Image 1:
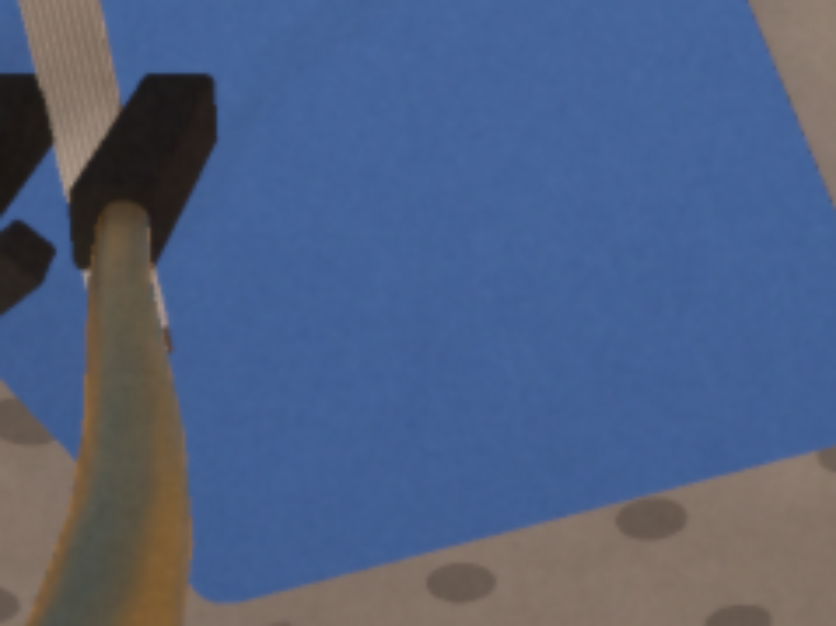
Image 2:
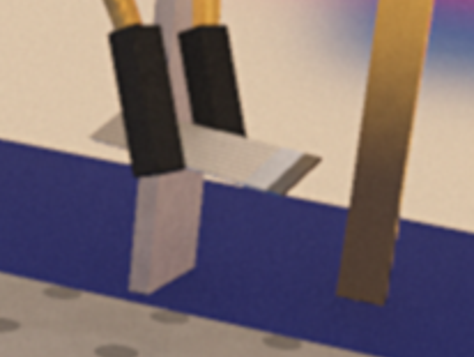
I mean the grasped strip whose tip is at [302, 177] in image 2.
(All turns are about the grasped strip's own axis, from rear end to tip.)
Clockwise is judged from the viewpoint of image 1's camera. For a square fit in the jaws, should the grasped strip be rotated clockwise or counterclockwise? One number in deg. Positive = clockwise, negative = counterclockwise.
-31
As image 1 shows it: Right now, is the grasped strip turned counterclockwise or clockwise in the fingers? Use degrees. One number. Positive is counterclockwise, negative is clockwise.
-31
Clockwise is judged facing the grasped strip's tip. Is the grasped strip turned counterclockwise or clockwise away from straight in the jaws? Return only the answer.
Counterclockwise
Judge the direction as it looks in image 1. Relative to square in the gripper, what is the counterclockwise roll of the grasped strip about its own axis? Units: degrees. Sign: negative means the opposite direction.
-31
